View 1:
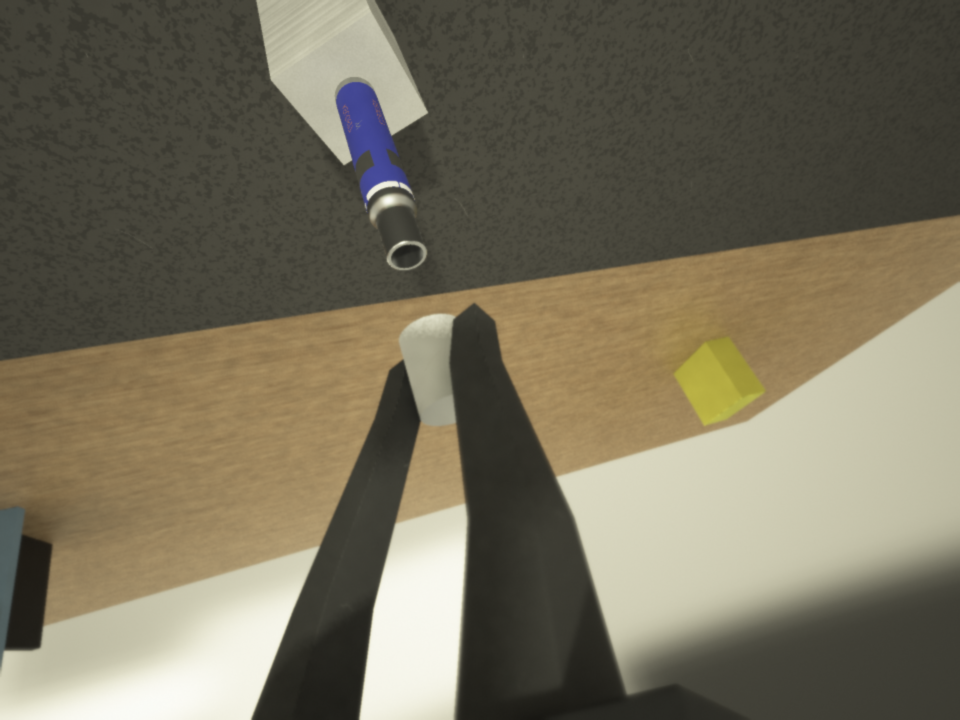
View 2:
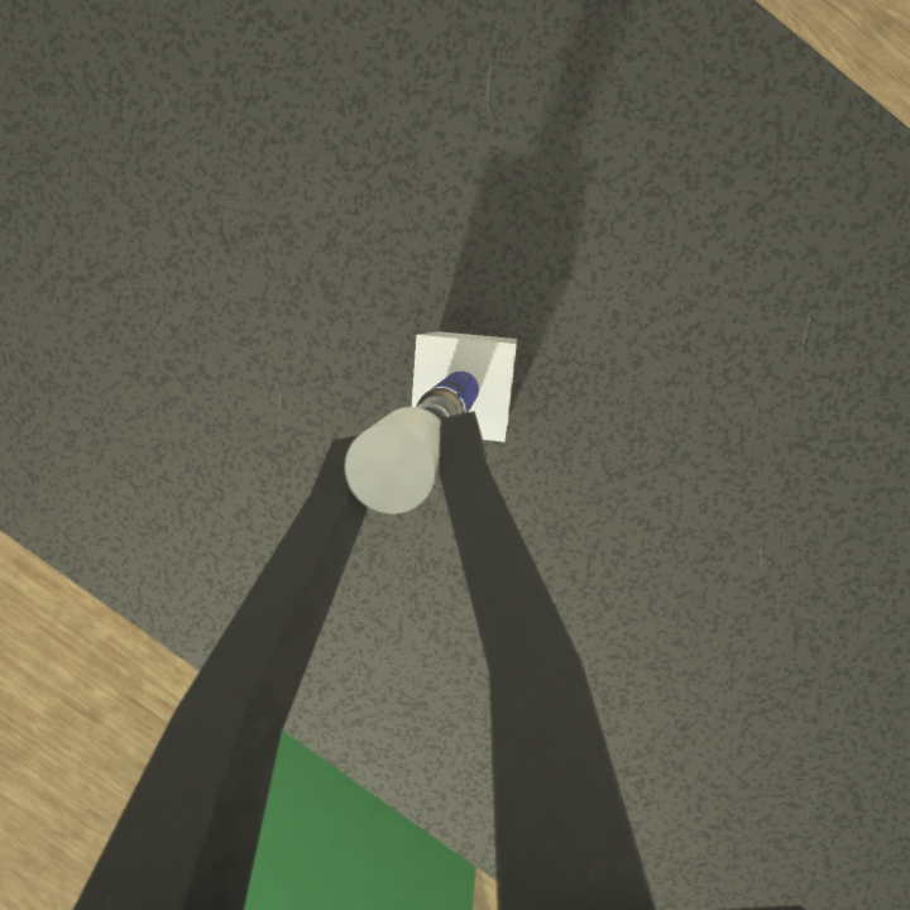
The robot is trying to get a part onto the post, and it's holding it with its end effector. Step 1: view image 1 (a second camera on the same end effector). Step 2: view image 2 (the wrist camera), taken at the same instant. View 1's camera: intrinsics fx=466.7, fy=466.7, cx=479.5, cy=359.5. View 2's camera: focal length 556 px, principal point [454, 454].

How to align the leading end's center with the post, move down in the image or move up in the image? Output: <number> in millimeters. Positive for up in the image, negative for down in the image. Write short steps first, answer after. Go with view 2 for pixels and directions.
Leading end at [412, 444], post at [429, 424]
Gap along the axis ≈ 32.1 mm
Pushed straight on, it lands at [431, 422]
Its miss has a component of 1.6 px up in the image
Scale that way ≈ 3.04 px/mm
Offset = 1.6 / 3.04 = 0.5 mm
Final answer: -0.5
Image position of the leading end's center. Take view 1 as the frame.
[431, 333]
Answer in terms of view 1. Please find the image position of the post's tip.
[407, 256]
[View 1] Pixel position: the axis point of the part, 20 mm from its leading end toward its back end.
[449, 389]
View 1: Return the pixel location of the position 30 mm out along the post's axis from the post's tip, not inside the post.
[430, 326]
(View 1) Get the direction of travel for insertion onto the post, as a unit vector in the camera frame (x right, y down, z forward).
[-0.31, -0.83, 0.47]
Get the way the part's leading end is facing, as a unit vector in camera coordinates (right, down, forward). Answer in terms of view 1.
[-0.31, -0.83, 0.47]
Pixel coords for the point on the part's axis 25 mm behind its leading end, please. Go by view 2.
[391, 468]
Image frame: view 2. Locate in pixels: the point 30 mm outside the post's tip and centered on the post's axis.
[411, 444]
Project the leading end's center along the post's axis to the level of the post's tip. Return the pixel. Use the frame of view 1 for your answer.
[406, 258]
